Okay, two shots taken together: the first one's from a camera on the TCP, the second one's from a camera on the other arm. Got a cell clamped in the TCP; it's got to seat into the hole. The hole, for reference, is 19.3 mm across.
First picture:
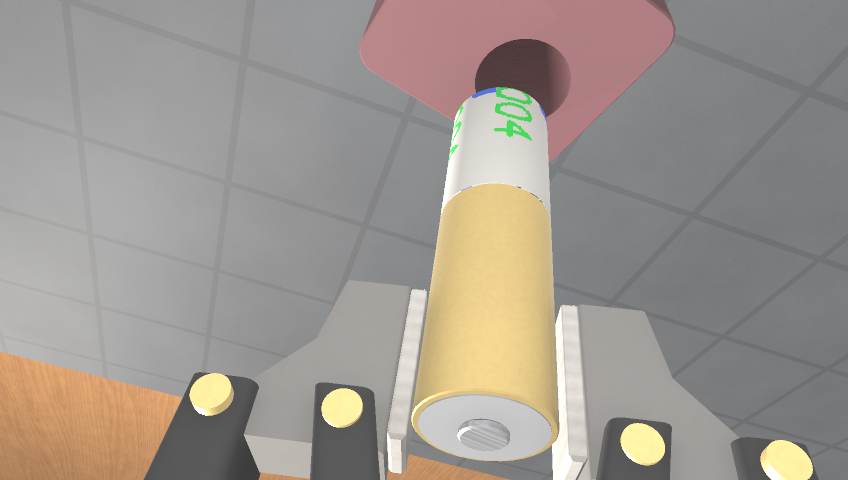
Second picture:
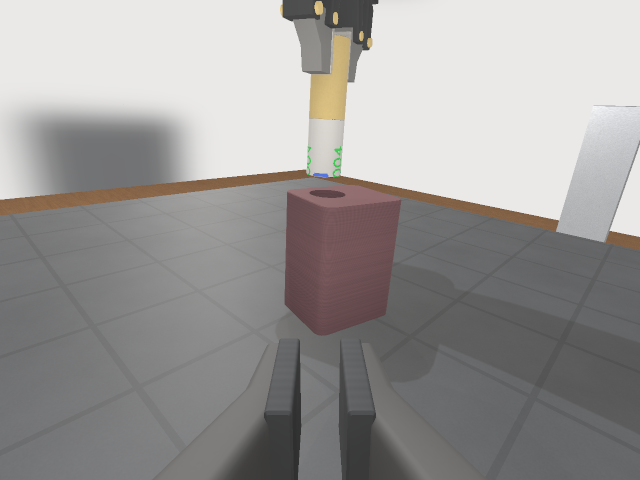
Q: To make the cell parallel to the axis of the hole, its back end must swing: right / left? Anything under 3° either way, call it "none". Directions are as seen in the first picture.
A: none
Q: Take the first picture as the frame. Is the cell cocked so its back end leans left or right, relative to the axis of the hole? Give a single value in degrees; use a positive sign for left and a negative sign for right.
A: 1
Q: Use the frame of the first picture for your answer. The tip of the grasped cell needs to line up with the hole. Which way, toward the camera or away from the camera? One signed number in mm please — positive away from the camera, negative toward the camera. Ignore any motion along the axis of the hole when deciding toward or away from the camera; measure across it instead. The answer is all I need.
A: -4.3
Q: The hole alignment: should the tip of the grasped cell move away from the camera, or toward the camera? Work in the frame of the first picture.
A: Toward
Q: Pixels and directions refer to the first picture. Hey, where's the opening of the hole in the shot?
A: (522, 83)
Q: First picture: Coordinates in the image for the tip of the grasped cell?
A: (500, 126)
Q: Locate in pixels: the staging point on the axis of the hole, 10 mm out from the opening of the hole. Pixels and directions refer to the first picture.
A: (523, 110)
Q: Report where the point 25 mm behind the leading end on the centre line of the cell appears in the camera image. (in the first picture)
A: (495, 211)
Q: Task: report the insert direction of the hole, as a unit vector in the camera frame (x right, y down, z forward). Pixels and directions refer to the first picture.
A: [0.10, -0.71, 0.70]
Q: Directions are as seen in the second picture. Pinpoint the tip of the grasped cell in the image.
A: (323, 174)
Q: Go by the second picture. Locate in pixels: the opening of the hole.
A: (327, 193)
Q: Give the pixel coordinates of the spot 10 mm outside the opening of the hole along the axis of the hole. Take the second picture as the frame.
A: (328, 174)
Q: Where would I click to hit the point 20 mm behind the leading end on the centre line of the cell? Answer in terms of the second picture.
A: (325, 136)
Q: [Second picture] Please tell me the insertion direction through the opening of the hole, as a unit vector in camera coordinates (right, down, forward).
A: [-0.06, 0.94, 0.34]
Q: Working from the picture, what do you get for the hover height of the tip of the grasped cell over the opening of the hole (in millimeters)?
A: 8.8
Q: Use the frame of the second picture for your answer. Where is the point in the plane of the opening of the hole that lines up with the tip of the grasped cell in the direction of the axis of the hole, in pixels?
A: (322, 191)
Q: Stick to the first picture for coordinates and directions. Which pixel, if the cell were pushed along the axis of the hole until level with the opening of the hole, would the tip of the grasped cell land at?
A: (500, 102)
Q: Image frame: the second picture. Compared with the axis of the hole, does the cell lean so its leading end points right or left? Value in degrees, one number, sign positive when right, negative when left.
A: 0
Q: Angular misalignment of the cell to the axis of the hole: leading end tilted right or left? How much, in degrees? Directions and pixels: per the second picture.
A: 0°
